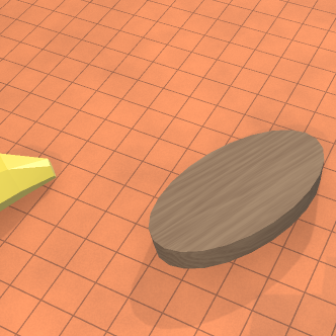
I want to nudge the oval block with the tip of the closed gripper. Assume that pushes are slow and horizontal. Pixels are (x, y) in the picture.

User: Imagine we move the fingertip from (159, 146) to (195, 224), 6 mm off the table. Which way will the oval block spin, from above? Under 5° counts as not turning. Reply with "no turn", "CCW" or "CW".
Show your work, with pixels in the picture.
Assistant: In the picture, it goes mostly down.
The center of mass is at (240, 196).
The push's line passes left of the center of mass.
Pushing down, left of the center of mass, turns it counterclockwise.
Answer: CCW
